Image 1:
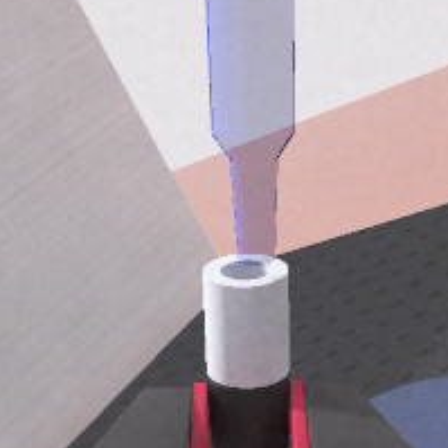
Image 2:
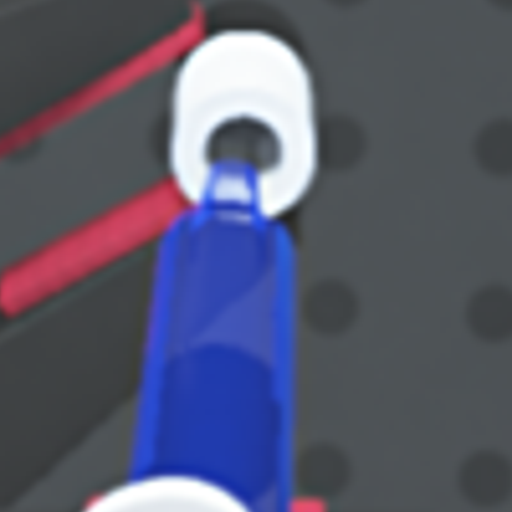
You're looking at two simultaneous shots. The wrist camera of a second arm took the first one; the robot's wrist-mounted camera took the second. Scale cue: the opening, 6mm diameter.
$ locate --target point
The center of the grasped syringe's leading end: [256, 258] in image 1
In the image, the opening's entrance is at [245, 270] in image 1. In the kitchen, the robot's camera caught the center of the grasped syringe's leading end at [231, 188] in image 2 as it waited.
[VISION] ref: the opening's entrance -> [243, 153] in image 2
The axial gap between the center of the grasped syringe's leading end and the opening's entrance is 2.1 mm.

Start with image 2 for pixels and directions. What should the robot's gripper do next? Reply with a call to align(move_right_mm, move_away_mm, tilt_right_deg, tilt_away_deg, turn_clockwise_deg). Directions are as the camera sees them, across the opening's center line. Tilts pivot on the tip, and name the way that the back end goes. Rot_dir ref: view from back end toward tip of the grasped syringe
align(0.9, -1.9, 1, -1, 0)
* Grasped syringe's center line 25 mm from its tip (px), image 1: [250, 40]
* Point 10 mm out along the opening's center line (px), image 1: [243, 188]
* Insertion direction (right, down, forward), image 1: [0.02, 0.88, 0.48]
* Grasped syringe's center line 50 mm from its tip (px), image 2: [211, 486]
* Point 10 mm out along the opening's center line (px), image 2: [244, 199]
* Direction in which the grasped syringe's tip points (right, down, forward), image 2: [0.04, -0.45, 0.89]
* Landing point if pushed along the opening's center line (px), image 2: [231, 179]
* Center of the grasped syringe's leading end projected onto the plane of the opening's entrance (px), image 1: [256, 275]
